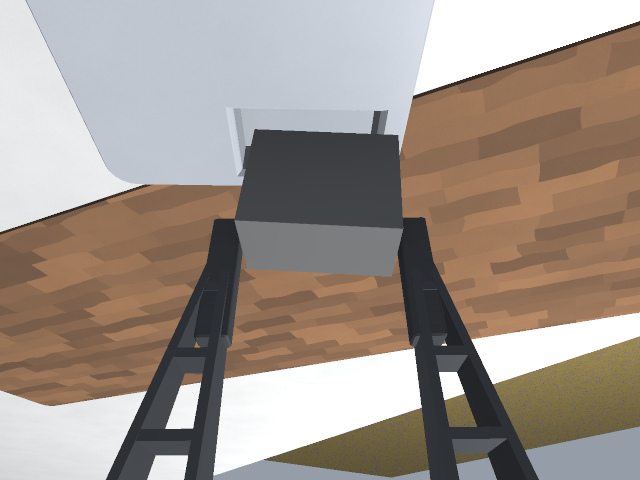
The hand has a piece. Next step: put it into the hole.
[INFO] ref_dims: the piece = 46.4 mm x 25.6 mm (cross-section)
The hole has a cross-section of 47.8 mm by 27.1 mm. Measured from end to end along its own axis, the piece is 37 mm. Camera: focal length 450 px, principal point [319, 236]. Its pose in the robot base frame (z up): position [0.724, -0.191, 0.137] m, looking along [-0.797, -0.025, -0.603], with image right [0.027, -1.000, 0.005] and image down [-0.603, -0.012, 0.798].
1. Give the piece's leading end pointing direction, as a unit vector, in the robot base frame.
[0.03, -0.07, -1.00]
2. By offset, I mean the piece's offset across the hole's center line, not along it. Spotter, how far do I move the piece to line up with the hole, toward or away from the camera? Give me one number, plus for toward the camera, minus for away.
+2.8 mm
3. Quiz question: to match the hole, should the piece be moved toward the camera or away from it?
Toward it
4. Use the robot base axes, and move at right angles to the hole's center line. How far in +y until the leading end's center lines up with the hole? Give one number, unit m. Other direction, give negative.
+0.0065
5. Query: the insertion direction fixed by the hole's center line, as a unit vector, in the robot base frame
[0.00, 0.00, -1.00]
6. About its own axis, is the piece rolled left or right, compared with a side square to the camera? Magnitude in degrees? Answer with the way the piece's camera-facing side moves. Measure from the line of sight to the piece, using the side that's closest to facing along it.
Left, 3°
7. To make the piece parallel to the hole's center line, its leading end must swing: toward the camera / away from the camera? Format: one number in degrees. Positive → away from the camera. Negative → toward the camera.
+1
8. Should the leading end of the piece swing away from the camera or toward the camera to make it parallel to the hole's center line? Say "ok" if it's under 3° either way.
ok
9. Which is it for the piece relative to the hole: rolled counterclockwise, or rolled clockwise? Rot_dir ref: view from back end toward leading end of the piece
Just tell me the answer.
Counterclockwise
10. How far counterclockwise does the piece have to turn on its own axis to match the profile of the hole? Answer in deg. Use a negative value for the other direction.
-2
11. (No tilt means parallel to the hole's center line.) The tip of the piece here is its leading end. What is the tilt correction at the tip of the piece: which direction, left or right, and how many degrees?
Left, 4°
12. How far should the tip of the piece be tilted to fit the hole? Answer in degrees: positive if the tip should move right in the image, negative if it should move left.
-4°
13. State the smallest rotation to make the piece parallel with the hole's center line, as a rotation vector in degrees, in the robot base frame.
[4, 2, 0]
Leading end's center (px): [325, 160]
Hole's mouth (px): [307, 145]
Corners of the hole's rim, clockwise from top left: [232, 112], [381, 115], [371, 174], [242, 172]
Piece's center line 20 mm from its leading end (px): [322, 205]
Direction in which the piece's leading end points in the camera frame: [0.07, -0.81, 0.58]
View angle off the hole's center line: 42°
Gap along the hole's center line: 0.0044 m
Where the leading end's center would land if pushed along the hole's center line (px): [325, 151]
